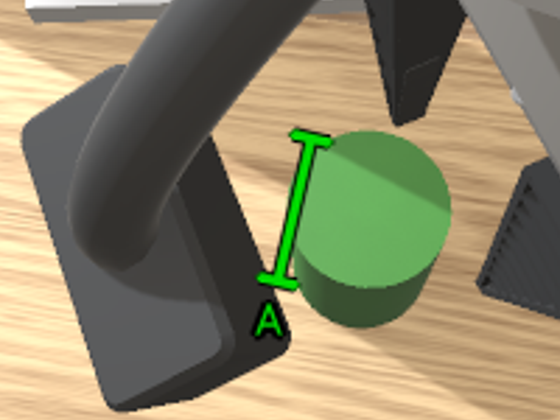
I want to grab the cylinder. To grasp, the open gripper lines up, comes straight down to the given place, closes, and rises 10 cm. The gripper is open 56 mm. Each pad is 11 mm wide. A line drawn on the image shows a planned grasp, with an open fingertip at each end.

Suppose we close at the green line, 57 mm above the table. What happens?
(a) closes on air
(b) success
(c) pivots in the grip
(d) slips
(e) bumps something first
d
